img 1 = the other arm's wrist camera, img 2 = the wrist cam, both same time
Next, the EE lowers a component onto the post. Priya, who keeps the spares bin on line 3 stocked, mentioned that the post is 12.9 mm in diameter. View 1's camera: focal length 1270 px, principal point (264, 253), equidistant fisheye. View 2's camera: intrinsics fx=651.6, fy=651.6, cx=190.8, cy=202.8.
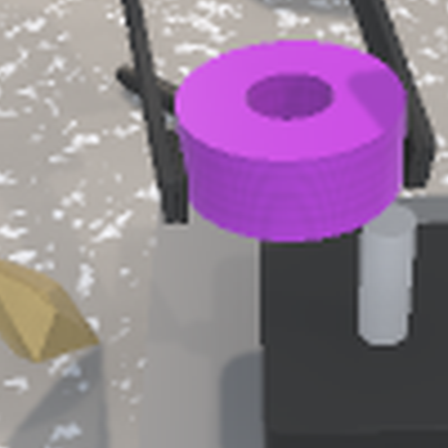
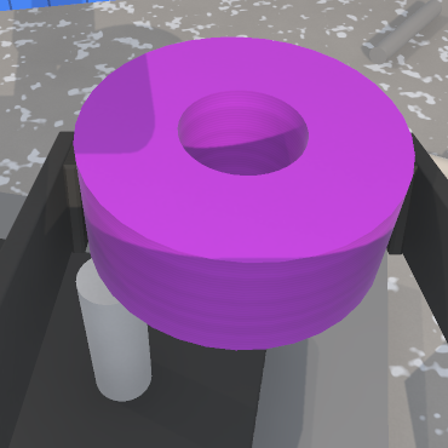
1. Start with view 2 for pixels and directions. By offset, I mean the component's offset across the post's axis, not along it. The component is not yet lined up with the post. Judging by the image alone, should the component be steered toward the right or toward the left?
Toward the left
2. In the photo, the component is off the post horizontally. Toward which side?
The right side
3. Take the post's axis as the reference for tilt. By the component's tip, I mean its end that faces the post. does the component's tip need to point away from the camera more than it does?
no
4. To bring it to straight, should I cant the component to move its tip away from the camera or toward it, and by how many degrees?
Tip toward the camera, 2°
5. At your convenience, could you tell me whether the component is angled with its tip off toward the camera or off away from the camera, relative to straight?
Away
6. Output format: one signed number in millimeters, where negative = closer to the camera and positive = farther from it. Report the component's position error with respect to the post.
-2.7
